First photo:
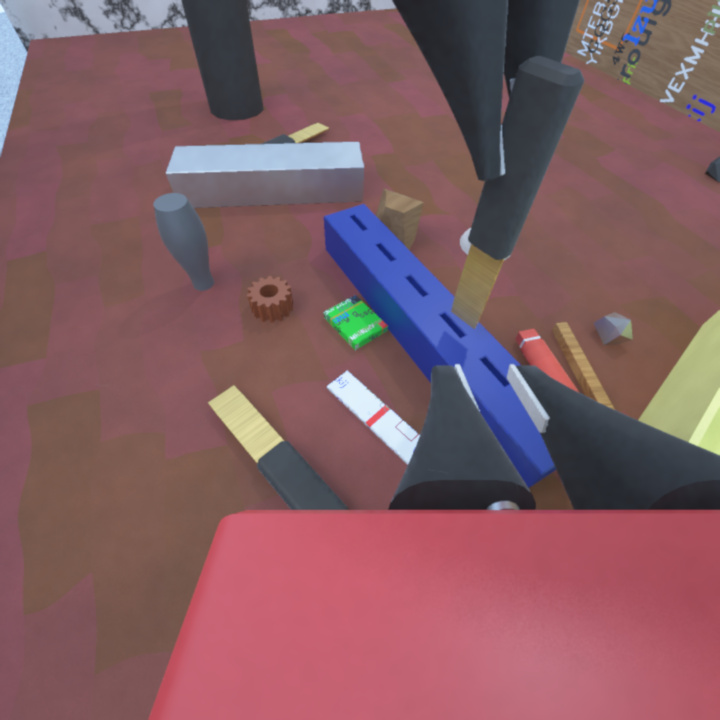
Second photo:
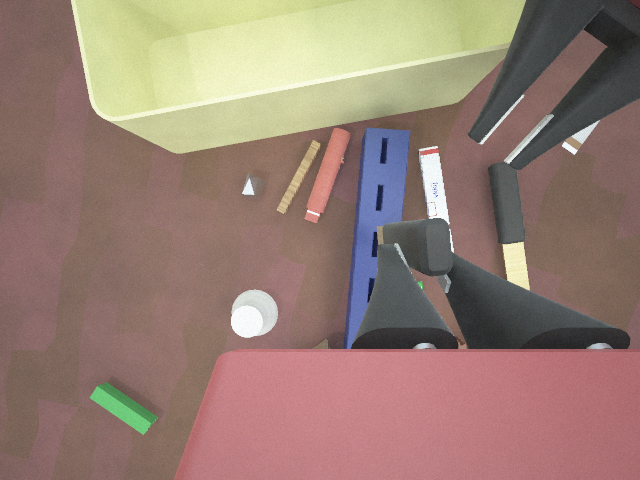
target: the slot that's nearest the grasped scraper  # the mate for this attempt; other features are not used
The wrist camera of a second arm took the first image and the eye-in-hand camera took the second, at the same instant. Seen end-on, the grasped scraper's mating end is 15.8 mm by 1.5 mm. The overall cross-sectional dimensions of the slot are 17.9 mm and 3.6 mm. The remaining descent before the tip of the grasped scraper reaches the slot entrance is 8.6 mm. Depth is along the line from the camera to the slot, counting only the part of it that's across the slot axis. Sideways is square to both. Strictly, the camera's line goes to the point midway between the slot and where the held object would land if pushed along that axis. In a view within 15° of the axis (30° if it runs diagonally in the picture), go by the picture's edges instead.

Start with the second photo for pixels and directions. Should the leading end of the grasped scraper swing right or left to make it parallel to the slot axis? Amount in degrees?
0°
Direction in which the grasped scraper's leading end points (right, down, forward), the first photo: [-0.02, 0.58, 0.81]
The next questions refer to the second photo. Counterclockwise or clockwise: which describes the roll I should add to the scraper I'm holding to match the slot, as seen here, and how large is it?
Clockwise, 11°.
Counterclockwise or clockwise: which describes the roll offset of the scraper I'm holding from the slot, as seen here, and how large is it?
Counterclockwise, 11°.
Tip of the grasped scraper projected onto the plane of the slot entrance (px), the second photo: (376, 237)
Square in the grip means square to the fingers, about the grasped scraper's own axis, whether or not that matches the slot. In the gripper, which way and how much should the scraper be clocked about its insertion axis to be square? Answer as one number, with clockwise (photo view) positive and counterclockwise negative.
6°
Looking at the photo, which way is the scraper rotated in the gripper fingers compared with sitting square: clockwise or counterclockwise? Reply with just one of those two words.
counterclockwise
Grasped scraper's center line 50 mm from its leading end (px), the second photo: (394, 240)
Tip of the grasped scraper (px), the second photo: (378, 237)
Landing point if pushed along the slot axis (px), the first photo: (458, 331)
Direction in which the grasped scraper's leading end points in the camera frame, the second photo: [0.03, -0.04, 1.00]
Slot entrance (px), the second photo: (375, 244)
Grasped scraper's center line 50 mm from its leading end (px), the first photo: (492, 236)
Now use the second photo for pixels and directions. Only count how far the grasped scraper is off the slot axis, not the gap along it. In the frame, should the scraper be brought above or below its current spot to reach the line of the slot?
Below
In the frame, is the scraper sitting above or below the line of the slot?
Above
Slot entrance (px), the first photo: (452, 324)
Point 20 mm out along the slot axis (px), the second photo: (380, 246)
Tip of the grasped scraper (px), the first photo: (462, 319)
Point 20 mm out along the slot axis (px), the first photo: (461, 297)
